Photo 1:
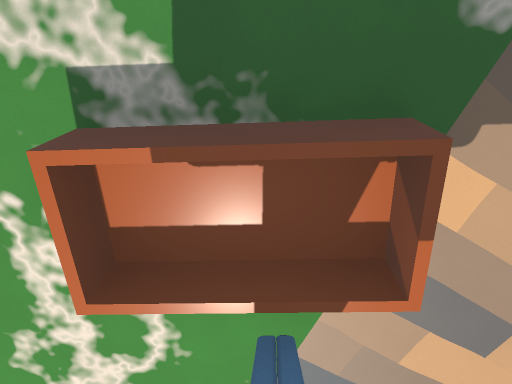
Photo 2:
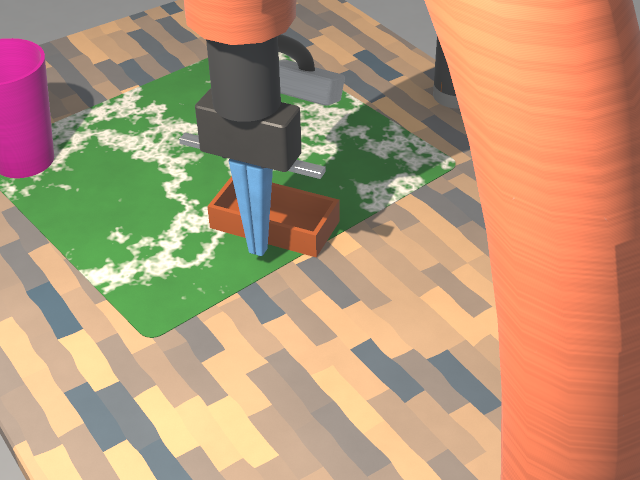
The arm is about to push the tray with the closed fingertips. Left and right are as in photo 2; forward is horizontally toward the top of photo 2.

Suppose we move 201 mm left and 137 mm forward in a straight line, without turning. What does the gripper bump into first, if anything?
The cup
